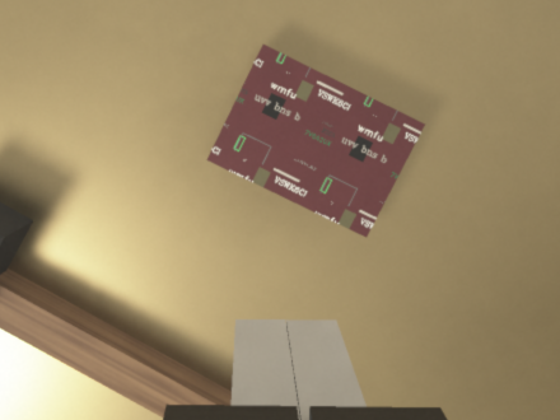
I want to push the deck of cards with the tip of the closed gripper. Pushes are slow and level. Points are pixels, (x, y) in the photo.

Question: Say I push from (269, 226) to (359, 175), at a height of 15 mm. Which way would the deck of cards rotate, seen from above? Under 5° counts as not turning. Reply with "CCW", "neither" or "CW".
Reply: CCW
